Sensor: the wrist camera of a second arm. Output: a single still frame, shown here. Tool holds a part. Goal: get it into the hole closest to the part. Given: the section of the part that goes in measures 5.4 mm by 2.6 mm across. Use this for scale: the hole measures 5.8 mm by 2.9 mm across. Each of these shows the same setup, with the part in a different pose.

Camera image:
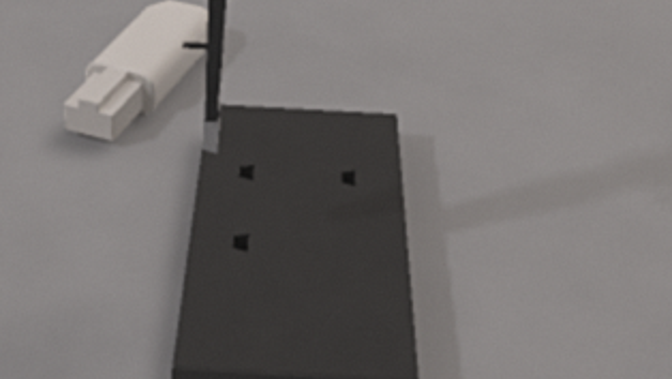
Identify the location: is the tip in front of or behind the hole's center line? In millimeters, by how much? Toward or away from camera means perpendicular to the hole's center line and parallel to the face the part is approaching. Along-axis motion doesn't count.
in front, 1.6 mm

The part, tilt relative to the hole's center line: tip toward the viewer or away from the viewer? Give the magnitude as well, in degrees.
away, 1.6 deg

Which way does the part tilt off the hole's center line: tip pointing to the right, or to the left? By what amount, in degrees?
left, 1.2 deg
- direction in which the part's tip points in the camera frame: [-0.06, 0.83, 0.55]
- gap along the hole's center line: 22.5 mm

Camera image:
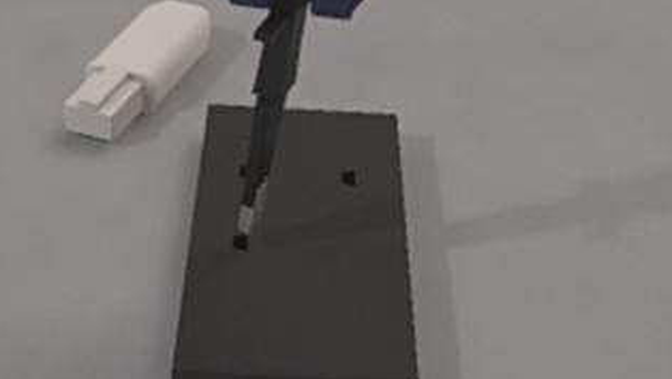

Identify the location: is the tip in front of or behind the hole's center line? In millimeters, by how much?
0.0 mm

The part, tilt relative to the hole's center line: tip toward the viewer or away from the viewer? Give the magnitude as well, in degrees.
away, 5.1 deg

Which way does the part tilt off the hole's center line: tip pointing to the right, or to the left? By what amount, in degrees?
left, 6.1 deg
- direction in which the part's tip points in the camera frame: [-0.14, 0.79, 0.60]
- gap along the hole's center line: 3.9 mm

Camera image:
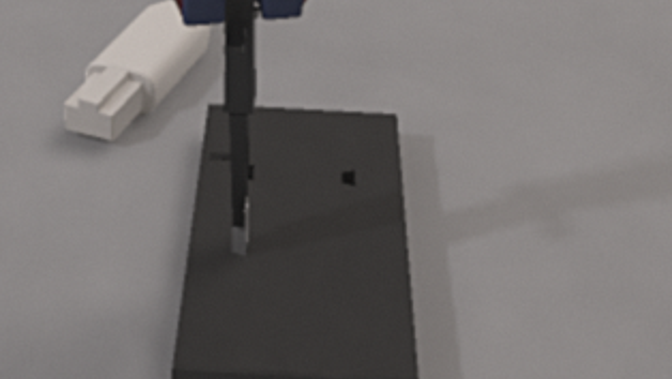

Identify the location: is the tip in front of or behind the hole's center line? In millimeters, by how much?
in front, 1.7 mm

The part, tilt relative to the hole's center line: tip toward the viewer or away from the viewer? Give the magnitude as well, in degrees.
away, 0.9 deg

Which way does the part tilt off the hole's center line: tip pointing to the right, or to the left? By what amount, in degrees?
right, 1.8 deg
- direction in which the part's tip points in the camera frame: [-0.01, 0.84, 0.54]
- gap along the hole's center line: 0.2 mm
